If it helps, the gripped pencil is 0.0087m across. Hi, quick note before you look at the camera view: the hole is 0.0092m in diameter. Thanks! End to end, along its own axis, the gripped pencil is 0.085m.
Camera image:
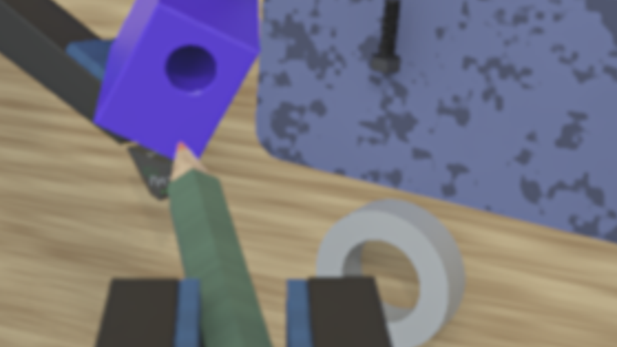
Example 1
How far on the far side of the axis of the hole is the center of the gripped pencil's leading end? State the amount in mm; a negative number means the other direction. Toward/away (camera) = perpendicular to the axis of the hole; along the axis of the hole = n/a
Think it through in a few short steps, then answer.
Leading end at (180,144), hole at (191,69)
Gap along the axis ≈ 25.4 mm
Pushed straight in, it lands at (186,81)
Its miss has a component of 12.1 px away from the camera
Scale that way ≈ 5.22 px/mm
Offset = 12.1 / 5.22 = 2.3 mm
So: 2.3

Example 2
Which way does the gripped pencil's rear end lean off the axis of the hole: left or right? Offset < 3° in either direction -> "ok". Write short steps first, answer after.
Leading end at (180,144)
50 mm back along its center line: (220,288)
If it were straight, that would be at (165,318)
The difference has a component of 51.3 px right
At about 7.93 px/mm, that's 51.3 / 7.93 = 6.5 mm
Its rear end leans asin(6.5 / 50) = 7° that way, so its leading end points left
So: Right

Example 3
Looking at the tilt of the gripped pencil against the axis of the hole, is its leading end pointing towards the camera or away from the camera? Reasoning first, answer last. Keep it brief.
Leading end at (180,144)
50 mm back along its center line: (220,288)
If it were straight, that would be at (165,318)
The difference has a component of 31.5 px towards the camera
At about 6.77 px/mm, that's 31.5 / 6.77 = 4.7 mm
Its rear end leans asin(4.7 / 50) = 5° that way, so its leading end points away from the camera
So: Away

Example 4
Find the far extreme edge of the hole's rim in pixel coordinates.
(189,93)

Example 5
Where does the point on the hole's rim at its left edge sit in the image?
(165,67)

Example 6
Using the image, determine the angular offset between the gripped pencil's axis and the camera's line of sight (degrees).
22

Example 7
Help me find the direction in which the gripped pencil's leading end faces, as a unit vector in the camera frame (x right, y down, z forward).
[-0.15, -0.31, 0.94]

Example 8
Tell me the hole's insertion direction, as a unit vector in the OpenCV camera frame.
[-0.01, -0.39, 0.92]

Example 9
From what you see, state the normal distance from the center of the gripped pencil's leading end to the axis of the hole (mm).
2.4
